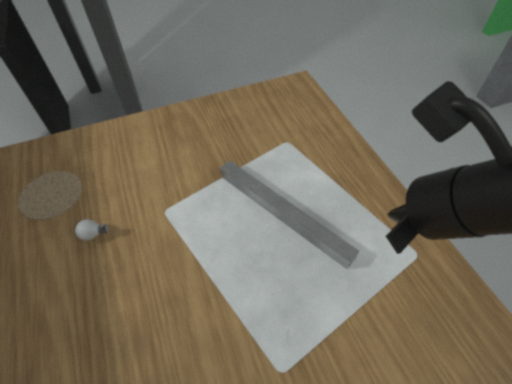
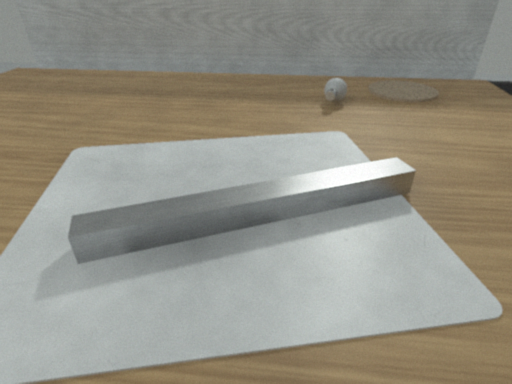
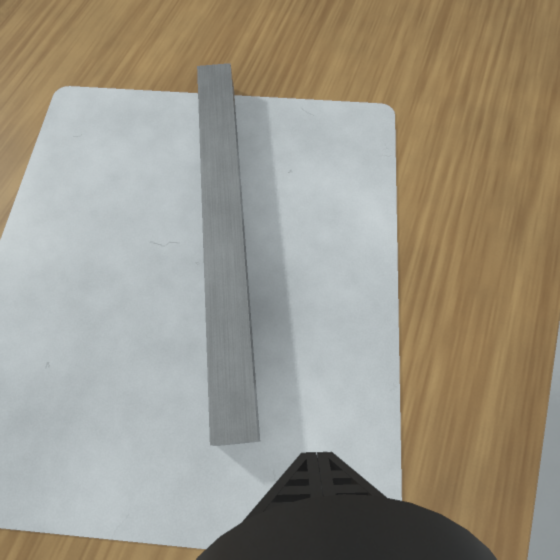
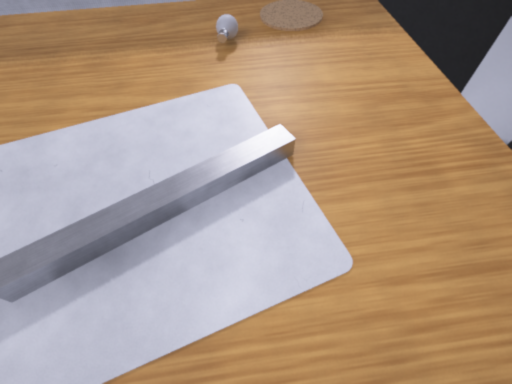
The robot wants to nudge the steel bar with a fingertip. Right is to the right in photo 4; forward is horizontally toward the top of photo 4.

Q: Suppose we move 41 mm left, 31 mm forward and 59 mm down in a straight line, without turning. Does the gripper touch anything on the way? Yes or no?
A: No
